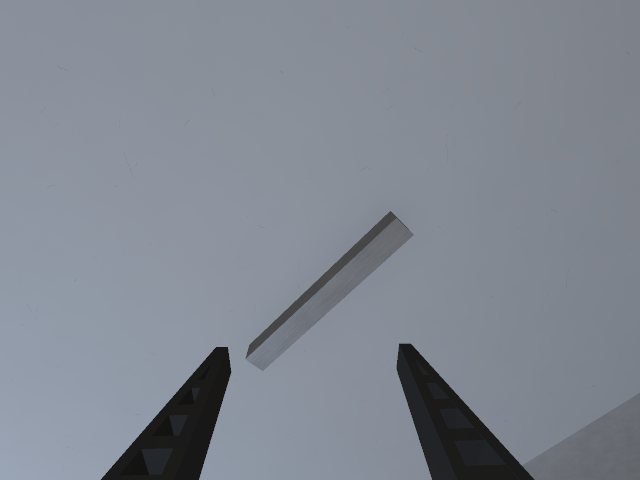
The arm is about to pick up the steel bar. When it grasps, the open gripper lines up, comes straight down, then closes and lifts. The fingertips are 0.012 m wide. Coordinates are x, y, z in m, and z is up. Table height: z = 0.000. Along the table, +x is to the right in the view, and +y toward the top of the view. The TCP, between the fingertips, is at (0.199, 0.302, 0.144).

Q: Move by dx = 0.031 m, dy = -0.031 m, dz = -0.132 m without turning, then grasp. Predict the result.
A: It swings in the fingers, since they grip too far from its center of mass.

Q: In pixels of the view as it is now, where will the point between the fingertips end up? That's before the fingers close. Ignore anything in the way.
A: (351, 272)

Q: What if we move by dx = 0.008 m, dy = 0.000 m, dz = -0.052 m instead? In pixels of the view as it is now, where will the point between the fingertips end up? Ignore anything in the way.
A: (327, 288)

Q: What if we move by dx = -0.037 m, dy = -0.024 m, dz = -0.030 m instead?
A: (238, 354)

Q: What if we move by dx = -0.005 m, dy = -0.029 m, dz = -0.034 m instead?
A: (304, 355)
